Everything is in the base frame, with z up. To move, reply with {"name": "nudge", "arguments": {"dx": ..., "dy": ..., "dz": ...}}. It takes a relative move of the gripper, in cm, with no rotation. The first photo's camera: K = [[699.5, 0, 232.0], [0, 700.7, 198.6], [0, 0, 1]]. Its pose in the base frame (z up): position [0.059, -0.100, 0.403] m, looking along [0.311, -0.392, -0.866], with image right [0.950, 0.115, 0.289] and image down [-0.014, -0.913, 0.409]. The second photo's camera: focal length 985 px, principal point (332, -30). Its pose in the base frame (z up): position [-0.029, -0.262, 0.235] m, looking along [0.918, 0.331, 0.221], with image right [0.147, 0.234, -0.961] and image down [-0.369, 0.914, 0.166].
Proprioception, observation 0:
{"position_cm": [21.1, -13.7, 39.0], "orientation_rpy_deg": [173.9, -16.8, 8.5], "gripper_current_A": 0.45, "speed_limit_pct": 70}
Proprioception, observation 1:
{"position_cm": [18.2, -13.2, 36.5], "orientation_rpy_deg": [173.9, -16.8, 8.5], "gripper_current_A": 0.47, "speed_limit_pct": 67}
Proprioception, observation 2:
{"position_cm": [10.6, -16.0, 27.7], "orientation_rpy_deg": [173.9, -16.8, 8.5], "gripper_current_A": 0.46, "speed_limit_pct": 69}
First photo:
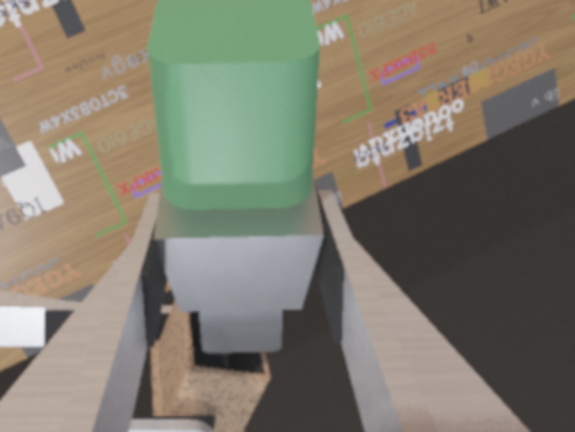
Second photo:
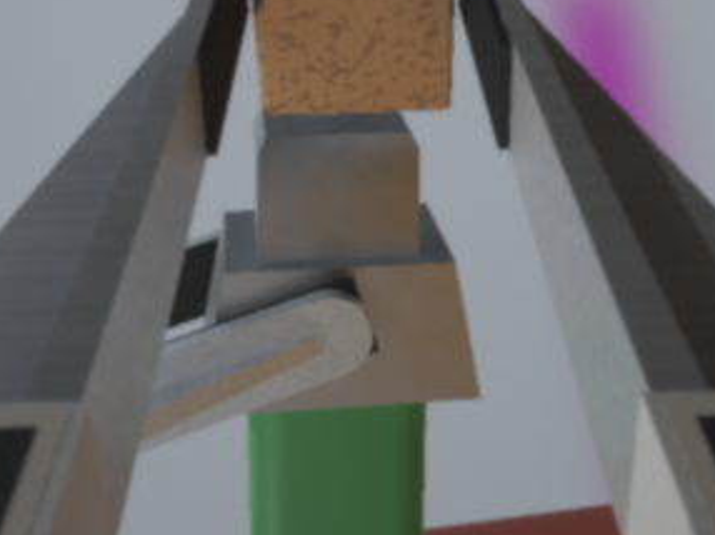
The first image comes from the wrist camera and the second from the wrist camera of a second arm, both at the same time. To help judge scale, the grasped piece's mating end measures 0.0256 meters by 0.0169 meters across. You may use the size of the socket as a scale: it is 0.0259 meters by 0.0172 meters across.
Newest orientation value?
[173.9, -16.8, 8.5]

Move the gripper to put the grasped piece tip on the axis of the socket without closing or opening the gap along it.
{"name": "nudge", "arguments": {"dx": 0.0, "dy": 0.1, "dz": -0.4}}
